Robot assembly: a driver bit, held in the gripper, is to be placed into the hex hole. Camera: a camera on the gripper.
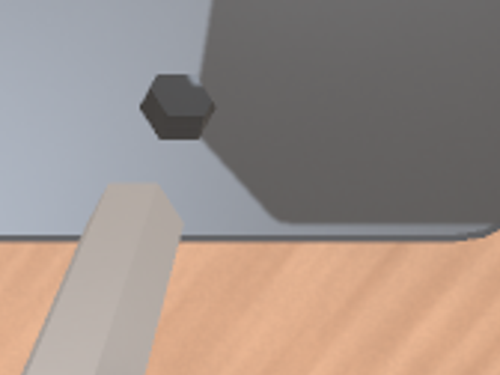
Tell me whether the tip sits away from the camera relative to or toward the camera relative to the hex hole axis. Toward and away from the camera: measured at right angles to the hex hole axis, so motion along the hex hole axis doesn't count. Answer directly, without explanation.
Toward
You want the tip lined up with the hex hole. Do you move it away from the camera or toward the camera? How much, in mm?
1.5 mm away
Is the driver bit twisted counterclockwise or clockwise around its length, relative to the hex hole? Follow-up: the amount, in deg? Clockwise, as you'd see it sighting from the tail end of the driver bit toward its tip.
0 deg
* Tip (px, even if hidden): [136, 221]
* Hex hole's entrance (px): [177, 107]
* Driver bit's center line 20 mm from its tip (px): [107, 303]
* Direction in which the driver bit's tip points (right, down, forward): [0.00, -0.42, 0.91]
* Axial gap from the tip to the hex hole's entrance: 43.5 mm
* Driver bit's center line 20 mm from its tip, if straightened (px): [108, 308]
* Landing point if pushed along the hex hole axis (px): [177, 93]
